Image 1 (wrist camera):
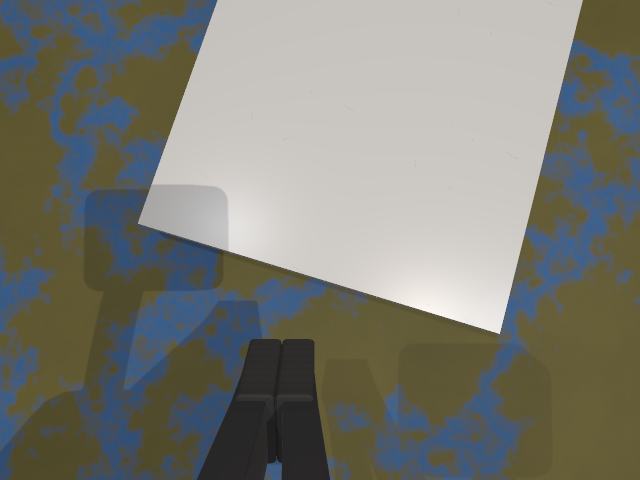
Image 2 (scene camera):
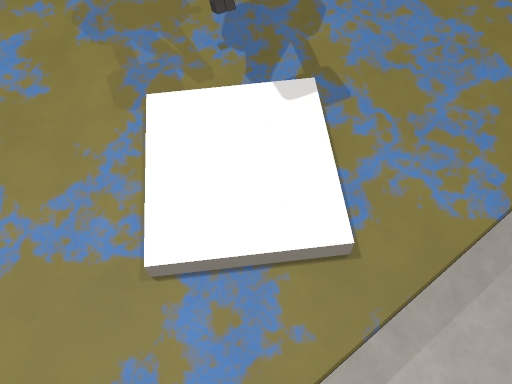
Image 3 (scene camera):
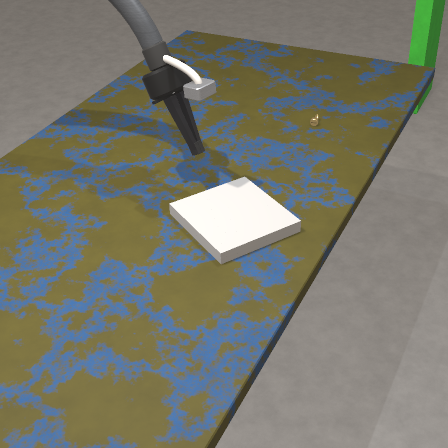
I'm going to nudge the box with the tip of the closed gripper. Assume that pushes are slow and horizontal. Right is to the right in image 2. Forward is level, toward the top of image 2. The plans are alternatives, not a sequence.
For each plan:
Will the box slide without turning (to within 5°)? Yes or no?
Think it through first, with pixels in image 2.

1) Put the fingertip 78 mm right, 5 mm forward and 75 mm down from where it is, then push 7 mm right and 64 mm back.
Center of mass: [240, 167]
Path: [303, 65] to [314, 112]
Looking along the push, its line passes 79 mm left of the center of mass.
Pushing on the left turns it clockwise.
Answer: No

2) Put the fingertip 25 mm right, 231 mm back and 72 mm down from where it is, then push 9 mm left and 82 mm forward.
Center of mass: [240, 167]
Path: [252, 277] to [242, 189]
The line of the push goes through the center of mass.
That leaves almost no lever to turn it.
Answer: Yes

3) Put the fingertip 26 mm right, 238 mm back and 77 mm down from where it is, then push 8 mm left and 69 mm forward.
Center of mass: [240, 167]
Path: [254, 289] to [245, 212]
The line of the push goes through the center of mass.
That leaves almost no lever to turn it.
Answer: Yes

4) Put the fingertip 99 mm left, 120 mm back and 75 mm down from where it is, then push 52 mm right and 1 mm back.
Center of mass: [240, 167]
Path: [120, 165] to [175, 165]
The line of the push goes through the center of mass.
That leaves almost no lever to turn it.
Answer: Yes
